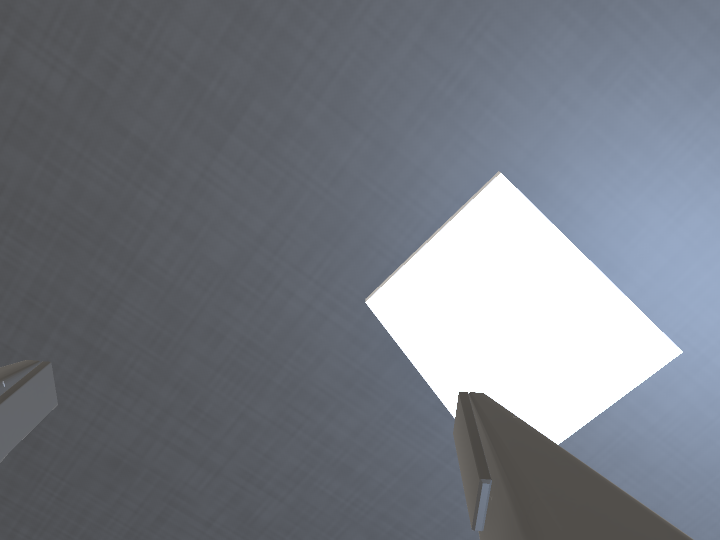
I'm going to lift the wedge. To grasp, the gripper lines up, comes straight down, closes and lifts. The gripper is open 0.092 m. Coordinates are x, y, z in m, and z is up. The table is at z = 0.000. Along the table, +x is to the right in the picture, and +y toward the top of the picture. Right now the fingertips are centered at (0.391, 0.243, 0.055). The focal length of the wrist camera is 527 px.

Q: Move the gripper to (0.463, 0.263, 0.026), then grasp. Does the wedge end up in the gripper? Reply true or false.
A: false

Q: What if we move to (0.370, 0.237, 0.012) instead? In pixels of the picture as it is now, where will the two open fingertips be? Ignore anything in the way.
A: (74, 324) and (367, 344)

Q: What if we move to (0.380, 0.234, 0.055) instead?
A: (20, 413) and (408, 442)

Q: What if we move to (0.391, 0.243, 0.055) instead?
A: (57, 382) and (456, 412)

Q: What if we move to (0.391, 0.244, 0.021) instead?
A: (124, 316) and (440, 338)

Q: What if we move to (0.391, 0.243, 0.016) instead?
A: (131, 313) and (438, 335)
